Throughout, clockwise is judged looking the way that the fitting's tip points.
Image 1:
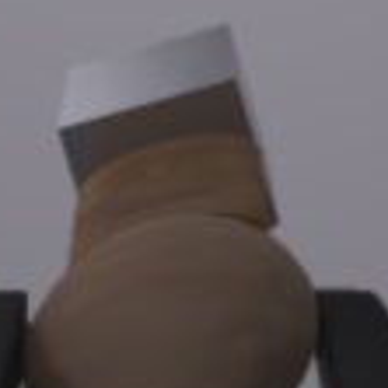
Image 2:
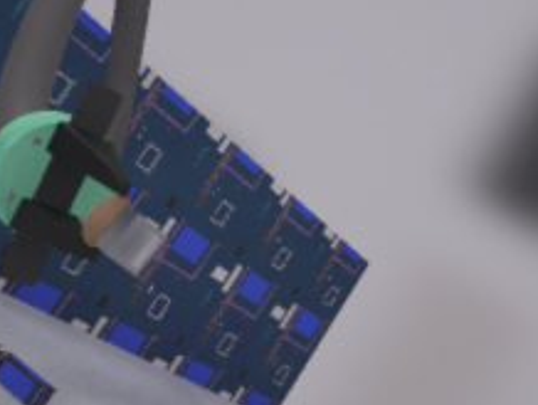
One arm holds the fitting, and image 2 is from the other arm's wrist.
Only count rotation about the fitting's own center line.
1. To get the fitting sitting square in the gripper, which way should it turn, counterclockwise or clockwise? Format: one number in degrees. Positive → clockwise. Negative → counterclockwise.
16
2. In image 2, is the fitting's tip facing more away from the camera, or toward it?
toward
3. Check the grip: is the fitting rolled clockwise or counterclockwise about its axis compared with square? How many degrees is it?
16 deg counterclockwise
